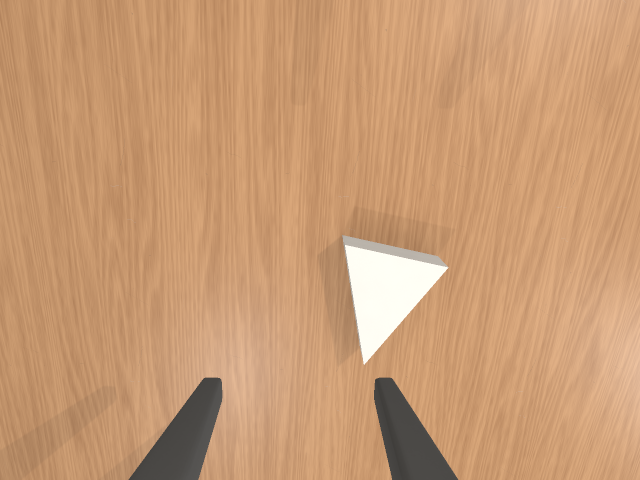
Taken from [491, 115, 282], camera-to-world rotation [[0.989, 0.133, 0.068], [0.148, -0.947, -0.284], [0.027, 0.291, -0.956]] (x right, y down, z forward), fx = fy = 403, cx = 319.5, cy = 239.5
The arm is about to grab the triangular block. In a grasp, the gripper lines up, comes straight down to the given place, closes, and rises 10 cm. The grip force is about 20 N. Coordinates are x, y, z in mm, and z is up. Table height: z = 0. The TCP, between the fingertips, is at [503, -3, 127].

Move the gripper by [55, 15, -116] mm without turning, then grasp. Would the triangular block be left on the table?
Yes
